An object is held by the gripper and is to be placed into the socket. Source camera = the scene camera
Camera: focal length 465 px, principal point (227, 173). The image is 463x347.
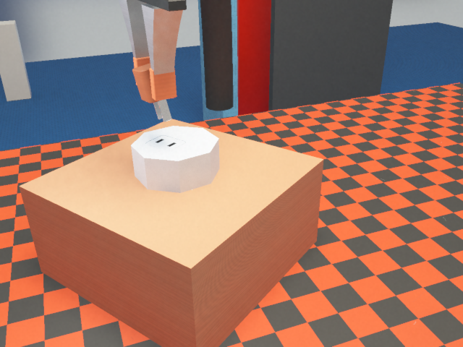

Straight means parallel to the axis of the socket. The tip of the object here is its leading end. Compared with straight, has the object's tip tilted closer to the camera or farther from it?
Closer to the camera.

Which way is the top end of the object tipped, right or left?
It's tipped left.

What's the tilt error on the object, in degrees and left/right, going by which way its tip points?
12° right
